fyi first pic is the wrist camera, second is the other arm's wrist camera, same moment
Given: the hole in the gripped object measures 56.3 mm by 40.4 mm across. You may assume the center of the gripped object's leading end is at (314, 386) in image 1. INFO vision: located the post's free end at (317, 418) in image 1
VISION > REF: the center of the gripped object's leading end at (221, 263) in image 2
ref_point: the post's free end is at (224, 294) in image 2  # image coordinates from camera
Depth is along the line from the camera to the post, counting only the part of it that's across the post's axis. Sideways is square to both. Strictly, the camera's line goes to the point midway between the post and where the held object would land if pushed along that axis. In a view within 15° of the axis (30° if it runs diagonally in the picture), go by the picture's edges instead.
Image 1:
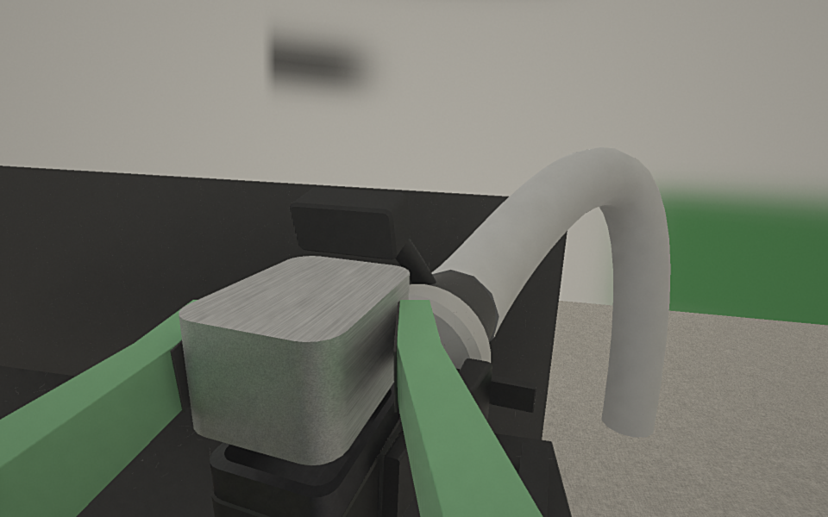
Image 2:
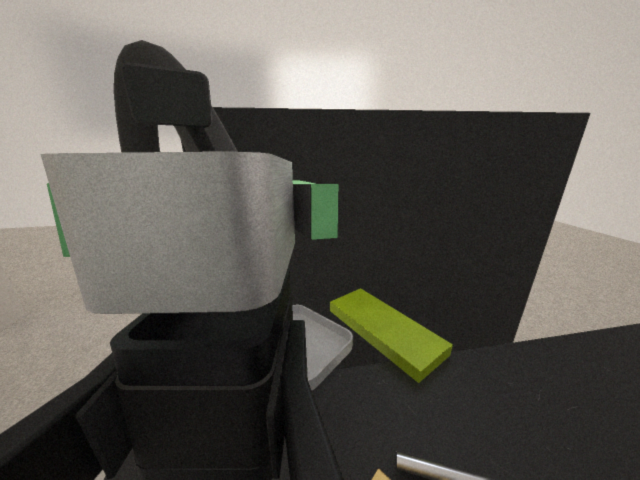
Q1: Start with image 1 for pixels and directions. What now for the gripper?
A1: It's lined up and straight, so guide it straight on.
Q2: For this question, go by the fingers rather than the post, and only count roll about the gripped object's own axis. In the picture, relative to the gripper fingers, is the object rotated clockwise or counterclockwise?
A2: It's rotated clockwise.
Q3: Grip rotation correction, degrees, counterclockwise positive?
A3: +18°
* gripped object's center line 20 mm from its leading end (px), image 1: (312, 325)
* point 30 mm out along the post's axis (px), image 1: (312, 330)
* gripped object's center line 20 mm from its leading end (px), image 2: (214, 201)
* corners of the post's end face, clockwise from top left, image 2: (96, 349), (203, 265), (291, 265), (264, 349)
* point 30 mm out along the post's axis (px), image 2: (214, 204)
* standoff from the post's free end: 11.2 mm
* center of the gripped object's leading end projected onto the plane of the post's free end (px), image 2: (225, 294)
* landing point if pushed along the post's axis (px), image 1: (316, 417)
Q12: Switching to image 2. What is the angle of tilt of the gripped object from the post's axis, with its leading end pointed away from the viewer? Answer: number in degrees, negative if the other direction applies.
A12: 0
